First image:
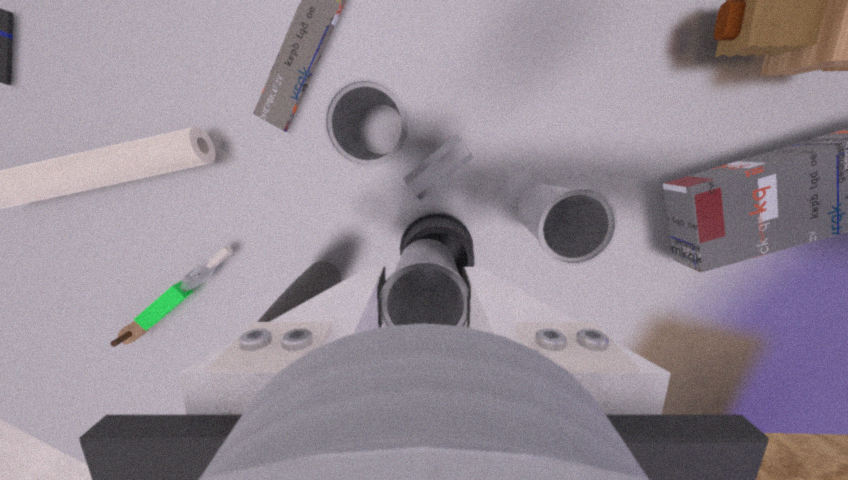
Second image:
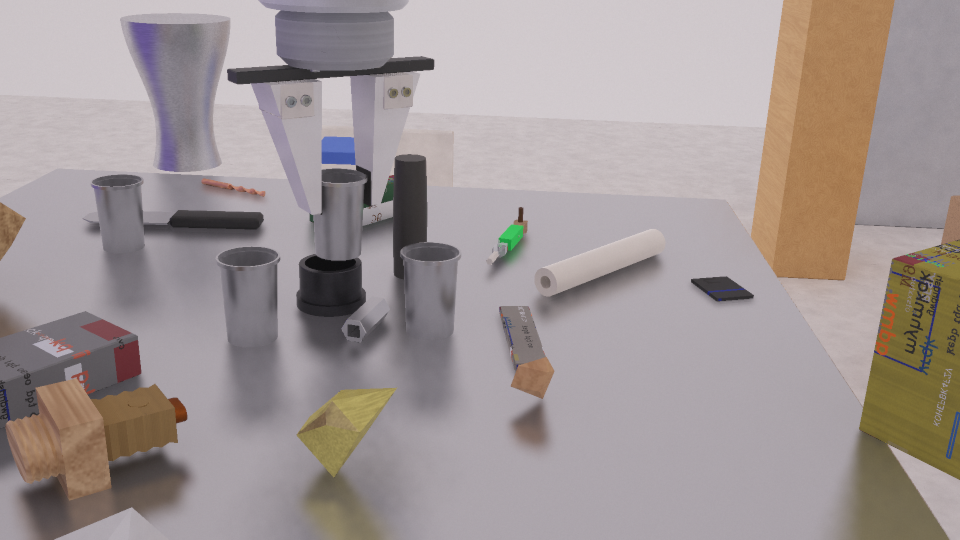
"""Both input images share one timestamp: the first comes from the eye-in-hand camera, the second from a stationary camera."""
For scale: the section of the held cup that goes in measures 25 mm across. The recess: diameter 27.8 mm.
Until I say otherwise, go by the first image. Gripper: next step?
Move the held cup 5.2 mm to the right. Then push it straight in.
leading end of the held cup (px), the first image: [426, 265]
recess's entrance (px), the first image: [437, 261]
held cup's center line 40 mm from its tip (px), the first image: [425, 303]
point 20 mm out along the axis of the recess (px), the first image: [439, 277]
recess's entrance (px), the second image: [330, 262]
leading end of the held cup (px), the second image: [338, 252]
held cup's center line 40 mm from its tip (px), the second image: [338, 182]
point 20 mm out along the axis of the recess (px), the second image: [329, 227]
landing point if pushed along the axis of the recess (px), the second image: [338, 260]
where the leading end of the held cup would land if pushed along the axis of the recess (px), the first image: [426, 262]
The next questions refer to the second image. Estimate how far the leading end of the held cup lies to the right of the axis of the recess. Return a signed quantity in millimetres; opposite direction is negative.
4.4
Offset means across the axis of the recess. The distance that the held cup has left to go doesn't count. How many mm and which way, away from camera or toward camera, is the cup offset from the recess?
2.8 mm away from the camera.
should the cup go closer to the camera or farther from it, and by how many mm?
closer to the camera, 2.8 mm
